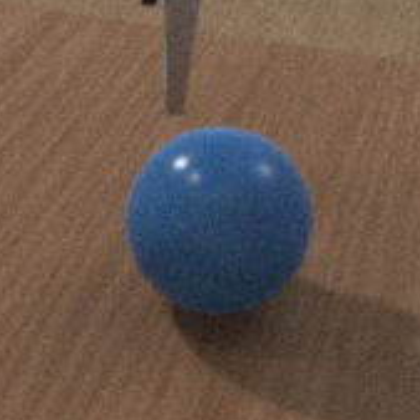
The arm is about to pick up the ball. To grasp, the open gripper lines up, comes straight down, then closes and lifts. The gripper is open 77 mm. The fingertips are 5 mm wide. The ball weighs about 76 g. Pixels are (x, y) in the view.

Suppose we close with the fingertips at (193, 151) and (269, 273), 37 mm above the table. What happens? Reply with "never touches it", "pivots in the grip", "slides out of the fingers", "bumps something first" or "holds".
holds
